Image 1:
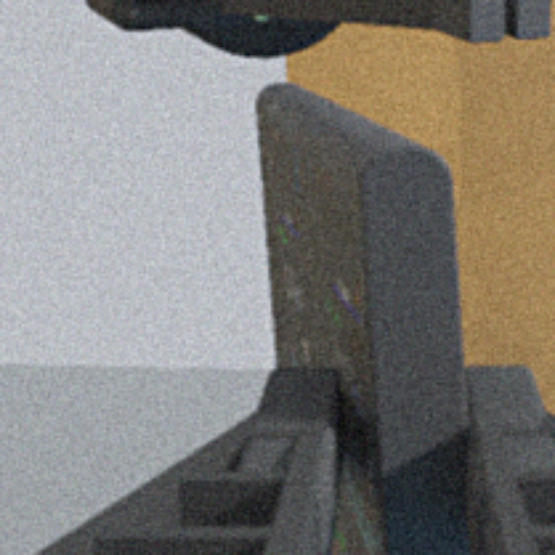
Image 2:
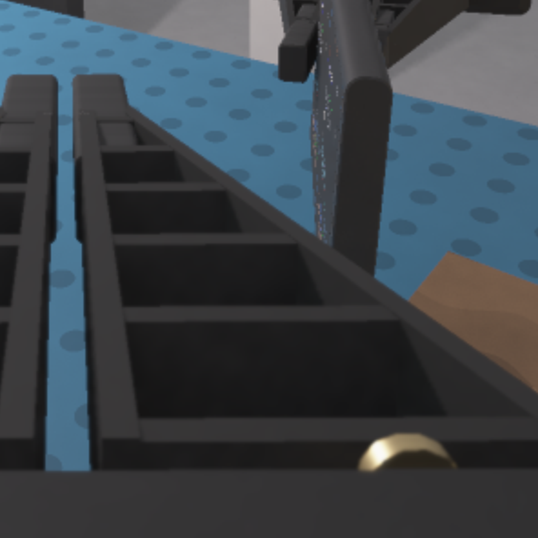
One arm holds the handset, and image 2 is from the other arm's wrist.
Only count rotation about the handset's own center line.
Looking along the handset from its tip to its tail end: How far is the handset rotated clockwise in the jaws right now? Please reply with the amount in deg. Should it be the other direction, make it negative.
3
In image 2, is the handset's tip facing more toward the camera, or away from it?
Toward
